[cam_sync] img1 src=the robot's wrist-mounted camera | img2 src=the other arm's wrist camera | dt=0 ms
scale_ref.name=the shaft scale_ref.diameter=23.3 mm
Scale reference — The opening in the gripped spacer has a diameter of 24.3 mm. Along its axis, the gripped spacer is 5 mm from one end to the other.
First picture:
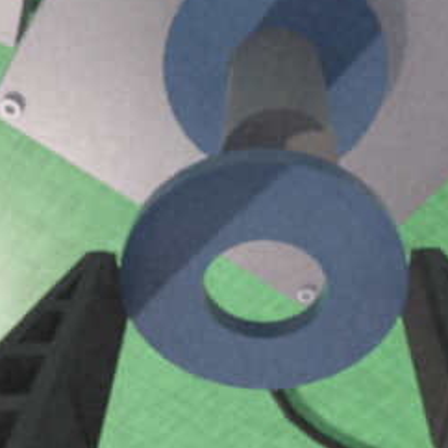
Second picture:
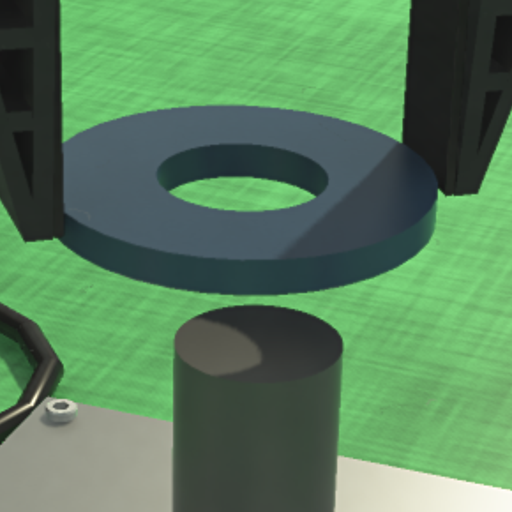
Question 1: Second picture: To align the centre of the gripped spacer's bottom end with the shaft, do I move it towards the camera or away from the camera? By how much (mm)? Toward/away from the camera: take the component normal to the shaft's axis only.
18 mm towards
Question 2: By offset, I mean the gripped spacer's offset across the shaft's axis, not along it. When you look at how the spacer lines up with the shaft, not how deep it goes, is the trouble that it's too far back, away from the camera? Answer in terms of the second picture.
Yes
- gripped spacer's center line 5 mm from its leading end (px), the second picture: [242, 178]
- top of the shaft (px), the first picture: [279, 166]
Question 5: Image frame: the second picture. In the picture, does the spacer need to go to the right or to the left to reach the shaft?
It needs to go to the right.
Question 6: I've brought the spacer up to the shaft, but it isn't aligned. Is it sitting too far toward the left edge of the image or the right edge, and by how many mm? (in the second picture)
The left edge, 3 mm
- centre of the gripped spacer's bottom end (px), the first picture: [264, 275]
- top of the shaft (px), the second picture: [259, 342]
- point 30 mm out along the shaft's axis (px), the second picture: [265, 139]
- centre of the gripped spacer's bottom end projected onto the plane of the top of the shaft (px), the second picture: [240, 285]
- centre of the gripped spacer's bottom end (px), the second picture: [242, 210]
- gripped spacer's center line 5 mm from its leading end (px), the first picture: [264, 291]
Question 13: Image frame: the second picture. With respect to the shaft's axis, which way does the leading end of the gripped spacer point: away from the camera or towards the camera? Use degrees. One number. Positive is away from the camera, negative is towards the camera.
0
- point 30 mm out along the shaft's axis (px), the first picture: [283, 257]
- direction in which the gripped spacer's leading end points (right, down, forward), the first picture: [-0.02, -0.66, 0.75]
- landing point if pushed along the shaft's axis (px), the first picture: [264, 241]
